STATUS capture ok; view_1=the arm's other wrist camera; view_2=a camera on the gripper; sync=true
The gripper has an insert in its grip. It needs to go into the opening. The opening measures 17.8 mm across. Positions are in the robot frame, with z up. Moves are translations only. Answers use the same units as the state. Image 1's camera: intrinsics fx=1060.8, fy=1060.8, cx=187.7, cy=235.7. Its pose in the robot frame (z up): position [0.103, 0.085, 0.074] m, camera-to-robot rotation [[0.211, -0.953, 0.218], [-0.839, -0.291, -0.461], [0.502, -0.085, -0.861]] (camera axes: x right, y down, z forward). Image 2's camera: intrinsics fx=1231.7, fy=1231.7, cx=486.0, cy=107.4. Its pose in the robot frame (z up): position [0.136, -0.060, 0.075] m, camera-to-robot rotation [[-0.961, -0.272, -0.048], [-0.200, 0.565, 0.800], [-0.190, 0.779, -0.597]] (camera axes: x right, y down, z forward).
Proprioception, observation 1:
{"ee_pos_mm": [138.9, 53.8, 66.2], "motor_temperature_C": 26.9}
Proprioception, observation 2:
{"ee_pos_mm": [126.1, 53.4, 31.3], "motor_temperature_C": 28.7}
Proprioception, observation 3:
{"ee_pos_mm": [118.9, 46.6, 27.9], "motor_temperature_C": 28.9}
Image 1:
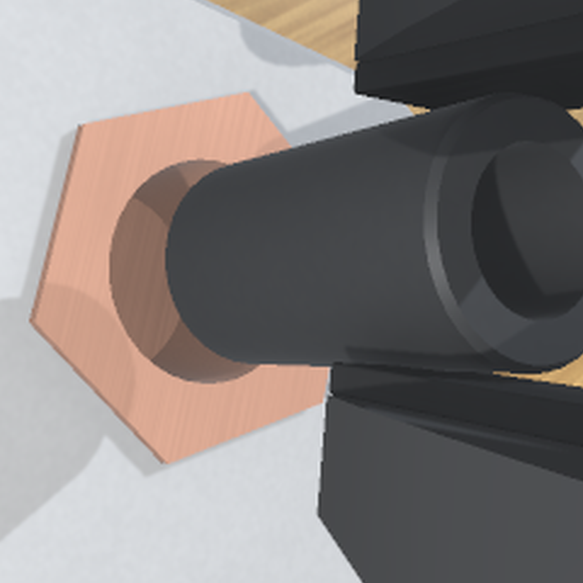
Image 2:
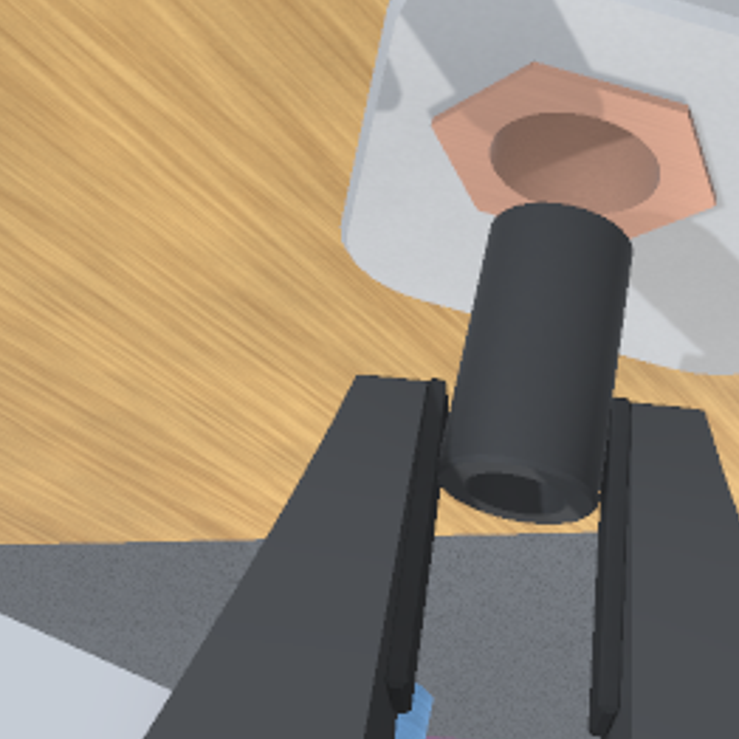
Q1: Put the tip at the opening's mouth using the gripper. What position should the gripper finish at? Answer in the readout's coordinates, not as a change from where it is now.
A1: [119.2, 45.1, 19.4]

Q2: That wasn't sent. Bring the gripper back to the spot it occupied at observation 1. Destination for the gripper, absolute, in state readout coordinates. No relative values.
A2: [138.9, 53.8, 66.2]

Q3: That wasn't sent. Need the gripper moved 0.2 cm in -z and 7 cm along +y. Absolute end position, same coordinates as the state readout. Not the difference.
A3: [118.9, 116.6, 25.9]
